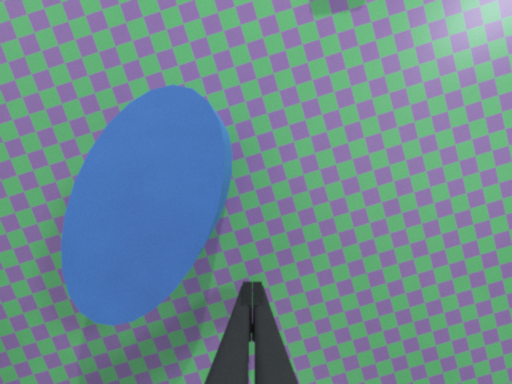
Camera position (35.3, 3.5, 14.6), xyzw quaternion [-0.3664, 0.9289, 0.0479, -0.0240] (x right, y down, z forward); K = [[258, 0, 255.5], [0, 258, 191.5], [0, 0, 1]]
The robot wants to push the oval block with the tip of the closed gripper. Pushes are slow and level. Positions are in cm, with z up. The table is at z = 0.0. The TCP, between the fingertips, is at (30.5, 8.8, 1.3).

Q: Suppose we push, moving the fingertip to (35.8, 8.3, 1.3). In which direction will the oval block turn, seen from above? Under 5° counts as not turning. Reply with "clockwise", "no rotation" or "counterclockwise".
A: no rotation

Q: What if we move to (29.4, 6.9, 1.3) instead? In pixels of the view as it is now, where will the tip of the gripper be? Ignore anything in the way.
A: (290, 286)
